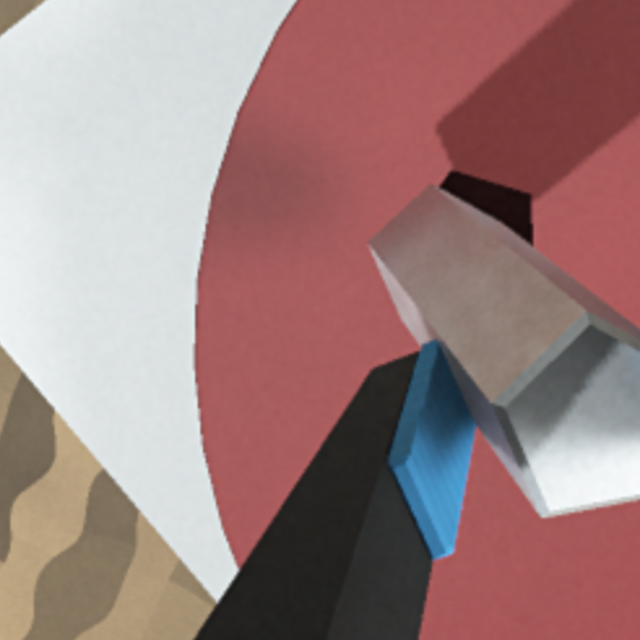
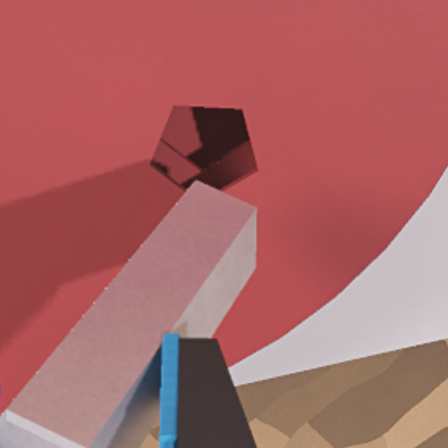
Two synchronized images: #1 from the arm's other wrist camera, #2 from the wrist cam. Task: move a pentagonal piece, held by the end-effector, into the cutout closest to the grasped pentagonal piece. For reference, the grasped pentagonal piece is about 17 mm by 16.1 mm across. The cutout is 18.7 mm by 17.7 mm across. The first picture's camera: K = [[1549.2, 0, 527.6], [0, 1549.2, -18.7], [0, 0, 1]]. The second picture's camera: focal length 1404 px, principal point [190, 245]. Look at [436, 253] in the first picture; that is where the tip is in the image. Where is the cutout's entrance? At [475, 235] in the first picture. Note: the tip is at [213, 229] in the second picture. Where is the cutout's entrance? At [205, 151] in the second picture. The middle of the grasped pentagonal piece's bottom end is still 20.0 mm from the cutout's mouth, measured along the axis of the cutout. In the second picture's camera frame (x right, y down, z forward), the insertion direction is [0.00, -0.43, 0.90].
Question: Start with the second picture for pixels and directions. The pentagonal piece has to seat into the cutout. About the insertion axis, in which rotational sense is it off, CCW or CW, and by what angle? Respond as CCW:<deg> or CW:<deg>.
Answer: CW:15
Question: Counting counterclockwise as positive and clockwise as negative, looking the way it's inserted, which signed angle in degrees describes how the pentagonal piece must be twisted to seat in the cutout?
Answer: 15°
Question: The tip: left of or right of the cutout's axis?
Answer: Right
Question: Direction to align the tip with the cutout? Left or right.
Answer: Left
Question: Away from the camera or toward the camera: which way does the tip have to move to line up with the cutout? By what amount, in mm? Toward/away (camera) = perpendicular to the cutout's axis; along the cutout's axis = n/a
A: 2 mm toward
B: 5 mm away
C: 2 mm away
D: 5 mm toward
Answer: D
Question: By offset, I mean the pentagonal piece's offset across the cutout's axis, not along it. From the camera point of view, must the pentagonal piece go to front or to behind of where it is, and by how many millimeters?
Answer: To front, 5 mm
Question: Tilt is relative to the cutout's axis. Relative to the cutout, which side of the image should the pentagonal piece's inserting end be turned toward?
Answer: Left
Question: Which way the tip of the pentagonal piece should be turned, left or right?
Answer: It should be turned to the left.
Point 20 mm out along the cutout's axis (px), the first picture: [461, 287]
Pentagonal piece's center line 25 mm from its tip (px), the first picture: [479, 298]
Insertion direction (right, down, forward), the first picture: [0.05, -0.17, 0.98]
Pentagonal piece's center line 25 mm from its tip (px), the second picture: [160, 301]
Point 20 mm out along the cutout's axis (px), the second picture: [206, 198]
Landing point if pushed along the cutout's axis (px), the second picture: [212, 180]
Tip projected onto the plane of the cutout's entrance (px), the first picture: [451, 203]
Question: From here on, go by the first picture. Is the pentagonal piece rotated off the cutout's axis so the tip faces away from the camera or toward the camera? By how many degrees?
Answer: 13 degrees away
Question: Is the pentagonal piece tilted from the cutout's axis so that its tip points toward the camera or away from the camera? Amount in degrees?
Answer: 13 degrees away
